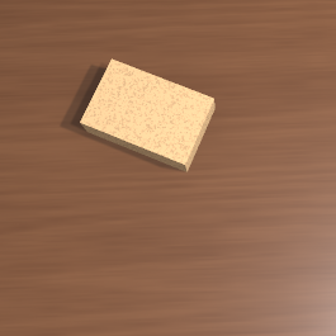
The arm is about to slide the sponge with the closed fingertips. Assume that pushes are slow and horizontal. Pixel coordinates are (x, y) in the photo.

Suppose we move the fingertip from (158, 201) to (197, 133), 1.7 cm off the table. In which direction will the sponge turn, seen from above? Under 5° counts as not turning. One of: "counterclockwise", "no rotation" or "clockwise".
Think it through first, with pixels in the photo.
In the photo, it goes mostly up.
The center of mass is at (149, 115).
The push's line passes right of the center of mass.
Pushing up, right of the center of mass, turns it counterclockwise.
Answer: counterclockwise
